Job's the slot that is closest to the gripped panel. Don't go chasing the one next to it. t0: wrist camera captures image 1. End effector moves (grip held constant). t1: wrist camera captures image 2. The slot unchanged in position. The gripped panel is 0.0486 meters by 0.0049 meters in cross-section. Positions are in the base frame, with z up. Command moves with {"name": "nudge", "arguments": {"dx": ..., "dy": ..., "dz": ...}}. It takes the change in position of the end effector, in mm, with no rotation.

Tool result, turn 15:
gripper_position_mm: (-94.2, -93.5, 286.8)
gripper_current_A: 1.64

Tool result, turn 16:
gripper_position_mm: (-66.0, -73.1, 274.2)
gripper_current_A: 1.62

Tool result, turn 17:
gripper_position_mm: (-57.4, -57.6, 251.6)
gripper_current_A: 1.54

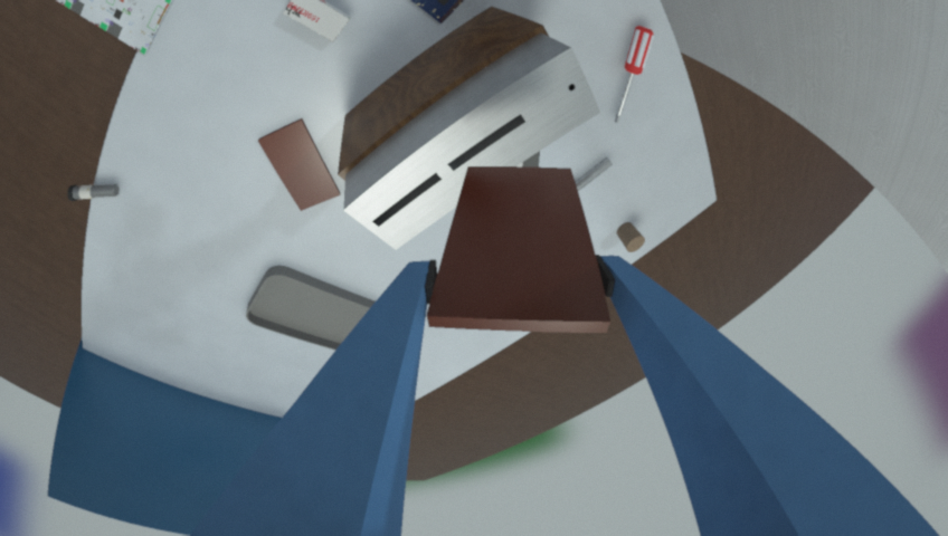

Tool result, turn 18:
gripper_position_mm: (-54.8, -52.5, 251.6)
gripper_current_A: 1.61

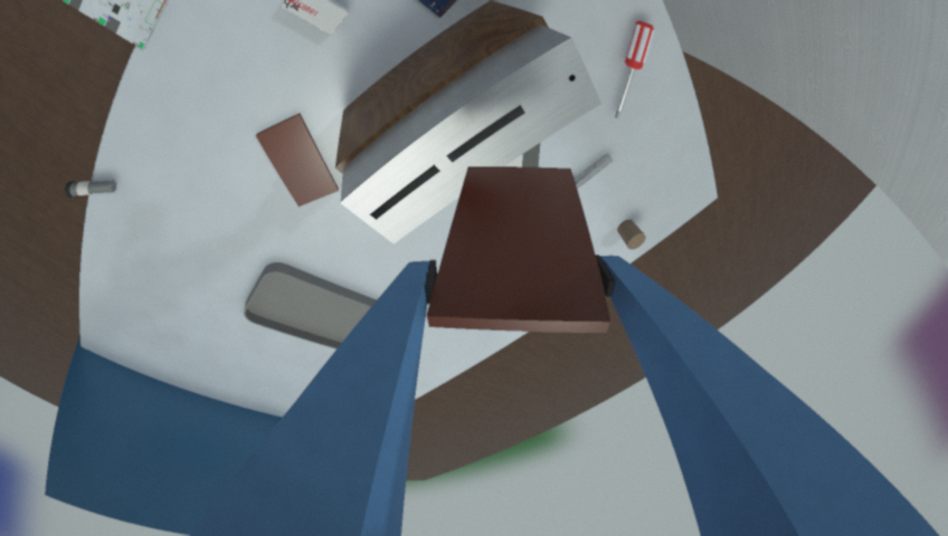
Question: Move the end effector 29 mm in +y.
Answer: {"name": "nudge", "arguments": {"dx": 0.0, "dy": 29.0, "dz": 0.0}}
